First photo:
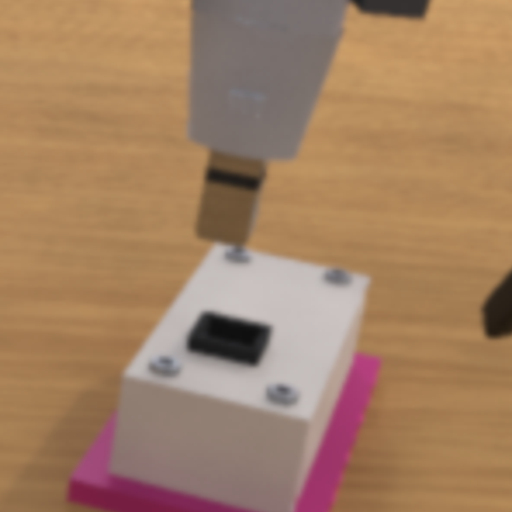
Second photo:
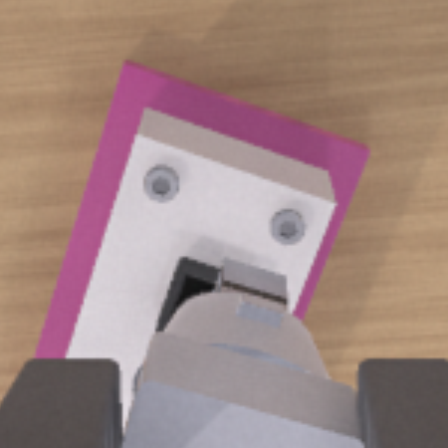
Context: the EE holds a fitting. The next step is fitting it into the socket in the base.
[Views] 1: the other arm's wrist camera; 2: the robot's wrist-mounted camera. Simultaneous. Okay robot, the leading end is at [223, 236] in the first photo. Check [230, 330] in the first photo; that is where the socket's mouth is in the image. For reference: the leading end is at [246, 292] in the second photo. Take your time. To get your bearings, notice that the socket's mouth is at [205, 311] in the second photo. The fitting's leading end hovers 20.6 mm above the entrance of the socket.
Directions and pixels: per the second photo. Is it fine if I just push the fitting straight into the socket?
Not yet. Turn the fitting 2.6° clockwise, as seen from its rear end. Shift the fitting 6 mm left and 11 mm away from the camera. Then guide it straight in.
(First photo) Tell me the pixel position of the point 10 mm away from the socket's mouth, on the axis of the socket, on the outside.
[240, 276]
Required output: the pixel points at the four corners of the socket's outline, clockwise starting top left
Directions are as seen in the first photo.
[210, 315], [262, 327], [251, 346], [199, 333]
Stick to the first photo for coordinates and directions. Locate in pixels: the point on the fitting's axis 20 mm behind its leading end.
[247, 116]
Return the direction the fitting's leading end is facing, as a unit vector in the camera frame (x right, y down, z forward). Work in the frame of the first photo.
[-0.11, 0.91, 0.41]
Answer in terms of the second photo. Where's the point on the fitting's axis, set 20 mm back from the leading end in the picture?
[243, 351]
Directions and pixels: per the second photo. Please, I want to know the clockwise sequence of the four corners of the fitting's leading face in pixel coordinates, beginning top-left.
[228, 260], [280, 275], [264, 324], [212, 309]
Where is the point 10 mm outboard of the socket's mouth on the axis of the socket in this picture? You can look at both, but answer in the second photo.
[204, 337]
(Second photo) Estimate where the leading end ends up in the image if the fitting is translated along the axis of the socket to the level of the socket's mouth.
[245, 243]
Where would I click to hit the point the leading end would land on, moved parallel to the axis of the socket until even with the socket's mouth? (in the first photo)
[203, 353]
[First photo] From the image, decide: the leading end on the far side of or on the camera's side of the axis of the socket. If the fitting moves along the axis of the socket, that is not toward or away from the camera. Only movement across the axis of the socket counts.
camera's side
